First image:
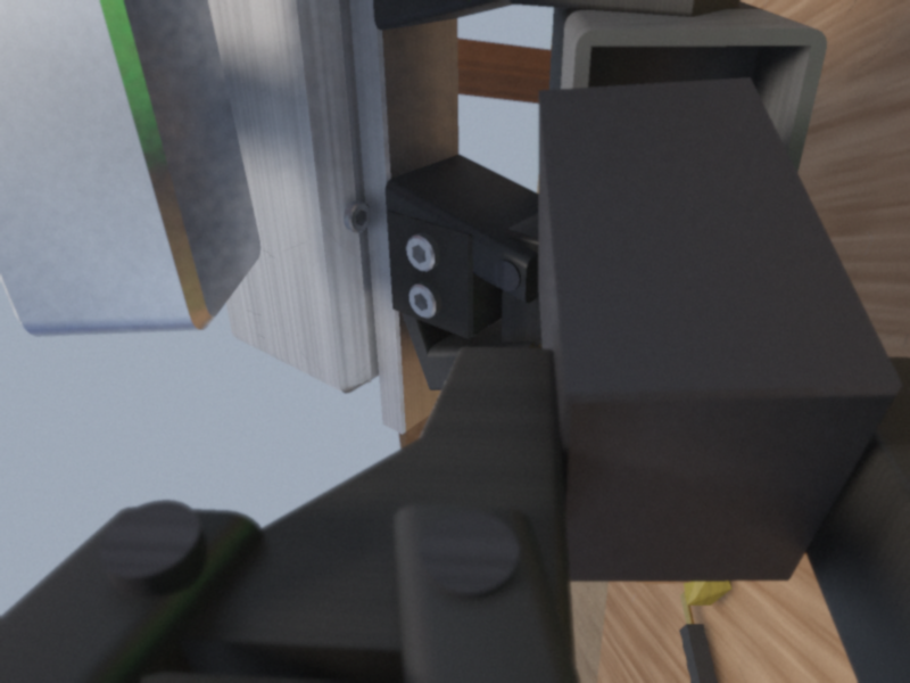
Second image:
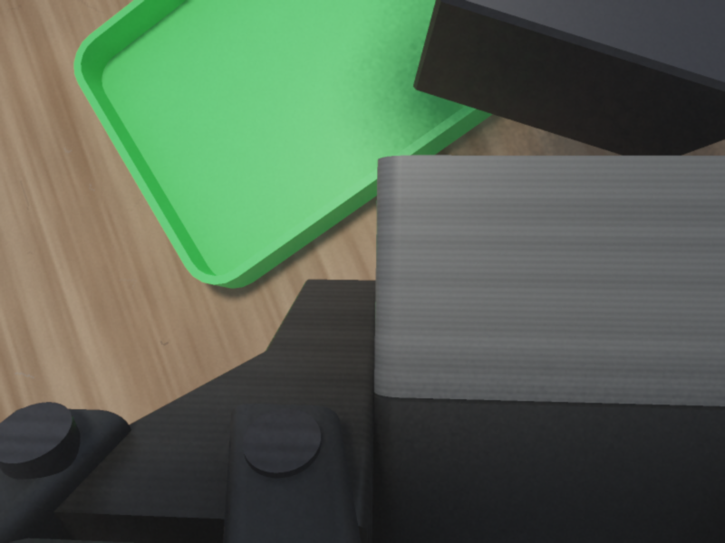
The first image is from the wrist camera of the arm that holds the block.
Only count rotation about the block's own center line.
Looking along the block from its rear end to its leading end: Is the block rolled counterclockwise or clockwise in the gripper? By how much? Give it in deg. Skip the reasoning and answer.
counterclockwise, 3 degrees
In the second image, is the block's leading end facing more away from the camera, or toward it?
toward
